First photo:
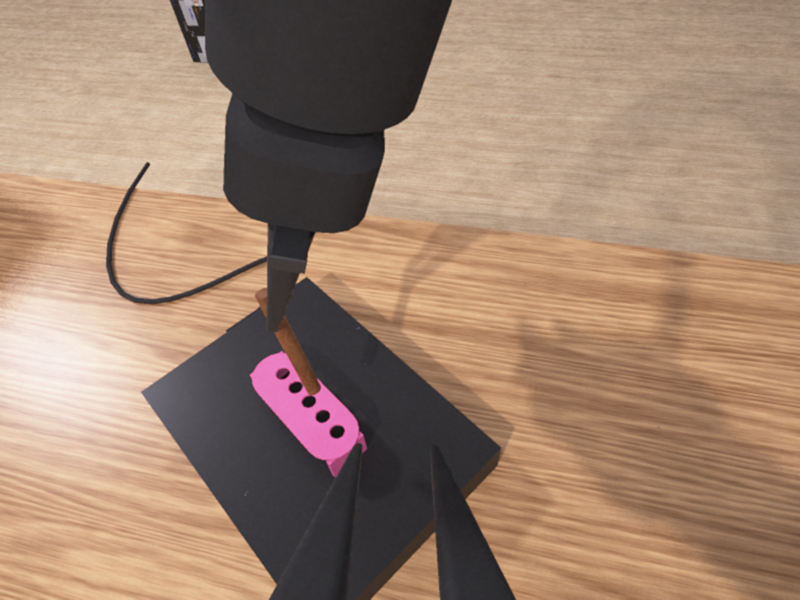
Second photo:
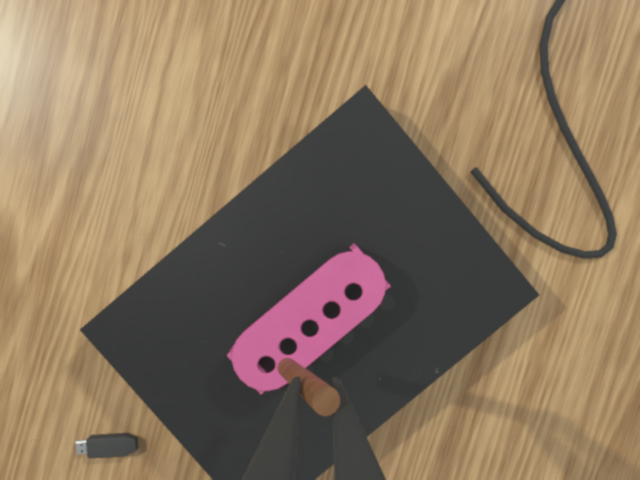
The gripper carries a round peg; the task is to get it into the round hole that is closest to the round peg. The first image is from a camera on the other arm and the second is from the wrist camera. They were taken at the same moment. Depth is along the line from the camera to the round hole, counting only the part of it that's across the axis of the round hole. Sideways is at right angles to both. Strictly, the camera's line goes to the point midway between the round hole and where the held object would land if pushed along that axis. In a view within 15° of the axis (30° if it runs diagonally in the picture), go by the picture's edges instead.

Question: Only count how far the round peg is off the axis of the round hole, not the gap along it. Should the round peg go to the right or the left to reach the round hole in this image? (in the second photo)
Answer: The left
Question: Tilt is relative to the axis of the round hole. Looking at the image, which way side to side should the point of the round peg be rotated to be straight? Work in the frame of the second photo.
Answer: Right
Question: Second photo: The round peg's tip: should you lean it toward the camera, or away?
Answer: toward
